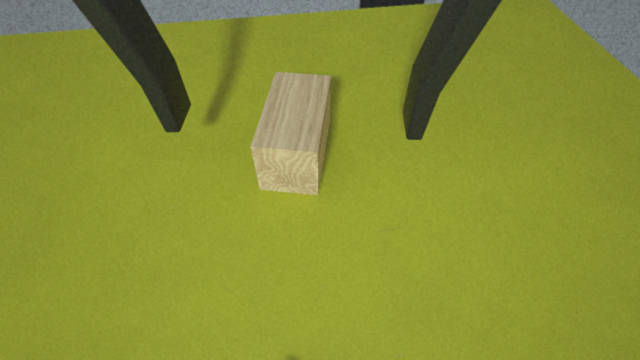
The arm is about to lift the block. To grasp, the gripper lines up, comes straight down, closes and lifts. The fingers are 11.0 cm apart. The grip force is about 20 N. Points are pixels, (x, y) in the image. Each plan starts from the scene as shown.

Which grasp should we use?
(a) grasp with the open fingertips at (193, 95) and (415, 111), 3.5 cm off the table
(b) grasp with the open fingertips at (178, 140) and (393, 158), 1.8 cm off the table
(b)

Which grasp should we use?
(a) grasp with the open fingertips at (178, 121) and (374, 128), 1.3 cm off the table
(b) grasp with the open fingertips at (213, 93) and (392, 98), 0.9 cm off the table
(a)

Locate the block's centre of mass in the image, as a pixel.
(296, 131)

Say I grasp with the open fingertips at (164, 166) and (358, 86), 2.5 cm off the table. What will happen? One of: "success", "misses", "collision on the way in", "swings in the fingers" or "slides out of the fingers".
success

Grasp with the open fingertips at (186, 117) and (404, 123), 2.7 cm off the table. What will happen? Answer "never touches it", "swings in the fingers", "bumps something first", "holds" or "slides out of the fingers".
holds

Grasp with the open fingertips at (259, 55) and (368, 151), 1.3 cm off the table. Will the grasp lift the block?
No

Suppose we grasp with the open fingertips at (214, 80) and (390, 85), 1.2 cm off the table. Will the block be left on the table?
Yes
